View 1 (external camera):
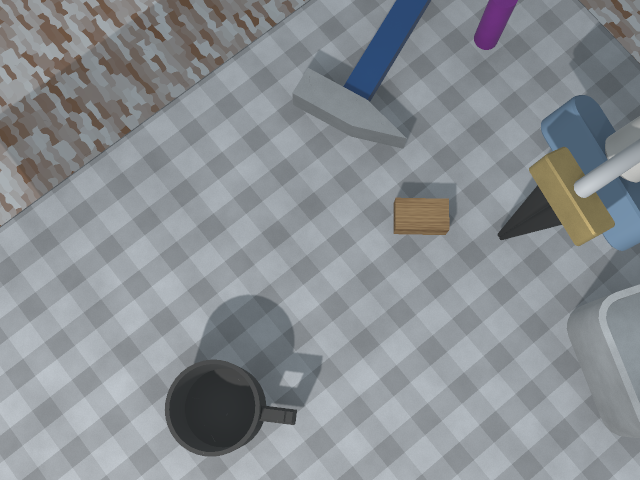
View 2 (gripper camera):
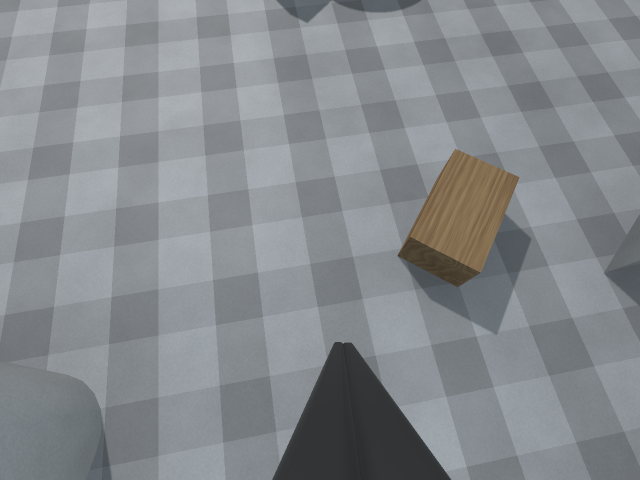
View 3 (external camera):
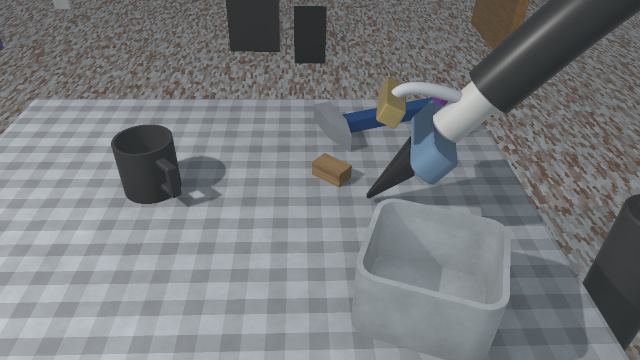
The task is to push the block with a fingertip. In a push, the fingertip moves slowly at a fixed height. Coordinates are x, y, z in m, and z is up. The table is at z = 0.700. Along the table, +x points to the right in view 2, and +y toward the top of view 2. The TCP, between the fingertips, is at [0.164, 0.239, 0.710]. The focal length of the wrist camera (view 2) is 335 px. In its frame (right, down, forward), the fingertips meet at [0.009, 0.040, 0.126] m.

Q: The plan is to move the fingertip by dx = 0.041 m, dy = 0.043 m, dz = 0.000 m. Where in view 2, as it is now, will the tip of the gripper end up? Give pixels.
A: [437, 240]

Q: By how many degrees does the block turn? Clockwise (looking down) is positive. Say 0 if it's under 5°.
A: 0
